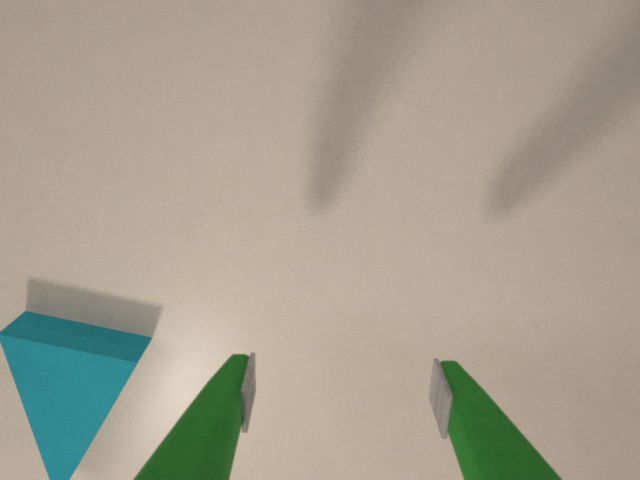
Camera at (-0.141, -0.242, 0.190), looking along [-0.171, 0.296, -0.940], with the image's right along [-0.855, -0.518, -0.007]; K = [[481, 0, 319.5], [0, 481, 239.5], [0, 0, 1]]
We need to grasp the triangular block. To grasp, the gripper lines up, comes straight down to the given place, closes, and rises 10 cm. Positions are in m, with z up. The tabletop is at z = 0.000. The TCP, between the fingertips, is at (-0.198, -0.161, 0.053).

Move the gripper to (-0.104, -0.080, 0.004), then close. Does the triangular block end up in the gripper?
No.

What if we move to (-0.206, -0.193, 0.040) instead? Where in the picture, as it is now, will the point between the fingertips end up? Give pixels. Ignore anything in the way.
(410, 297)

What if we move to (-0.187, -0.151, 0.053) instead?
(299, 382)

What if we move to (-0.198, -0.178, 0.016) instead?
(361, 287)

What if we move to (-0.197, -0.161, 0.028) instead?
(338, 333)
